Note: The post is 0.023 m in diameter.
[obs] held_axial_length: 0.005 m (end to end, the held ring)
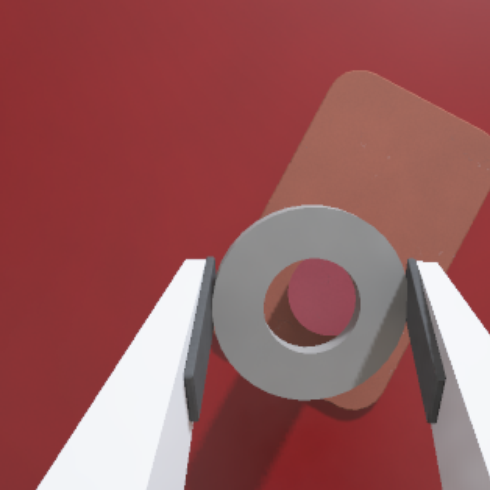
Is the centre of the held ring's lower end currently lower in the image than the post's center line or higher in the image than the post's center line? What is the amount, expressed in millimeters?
1.9 mm lower
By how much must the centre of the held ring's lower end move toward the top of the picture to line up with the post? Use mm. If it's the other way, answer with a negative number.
1.9
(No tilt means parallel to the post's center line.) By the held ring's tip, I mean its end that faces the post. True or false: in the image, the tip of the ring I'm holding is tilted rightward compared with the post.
False
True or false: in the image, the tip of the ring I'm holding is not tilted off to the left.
False
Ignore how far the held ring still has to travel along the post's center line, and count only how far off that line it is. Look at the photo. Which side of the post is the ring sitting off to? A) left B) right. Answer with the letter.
A
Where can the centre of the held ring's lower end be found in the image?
(309, 301)
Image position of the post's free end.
(330, 293)
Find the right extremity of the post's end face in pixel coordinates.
(372, 293)
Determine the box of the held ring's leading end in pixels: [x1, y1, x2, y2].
[211, 205, 401, 392]
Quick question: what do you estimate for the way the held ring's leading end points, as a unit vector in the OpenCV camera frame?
[-0.15, -0.21, 0.97]
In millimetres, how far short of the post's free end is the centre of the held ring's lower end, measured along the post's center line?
Can't tell exactly when looking along the axis: probably 8 to 26 mm. A look from the side would help.
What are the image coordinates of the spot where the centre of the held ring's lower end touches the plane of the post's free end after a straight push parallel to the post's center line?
(307, 300)
